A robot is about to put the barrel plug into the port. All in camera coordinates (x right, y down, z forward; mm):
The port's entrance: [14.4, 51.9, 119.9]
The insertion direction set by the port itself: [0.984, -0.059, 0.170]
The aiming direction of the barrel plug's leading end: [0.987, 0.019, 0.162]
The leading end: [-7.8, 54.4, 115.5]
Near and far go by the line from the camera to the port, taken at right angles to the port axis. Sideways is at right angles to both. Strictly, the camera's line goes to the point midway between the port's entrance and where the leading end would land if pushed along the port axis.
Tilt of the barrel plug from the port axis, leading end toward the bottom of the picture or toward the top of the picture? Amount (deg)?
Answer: 4° down

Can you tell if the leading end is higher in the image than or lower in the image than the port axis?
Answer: Lower

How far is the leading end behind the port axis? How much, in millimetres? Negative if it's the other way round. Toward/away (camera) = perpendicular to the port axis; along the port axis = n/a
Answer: 0
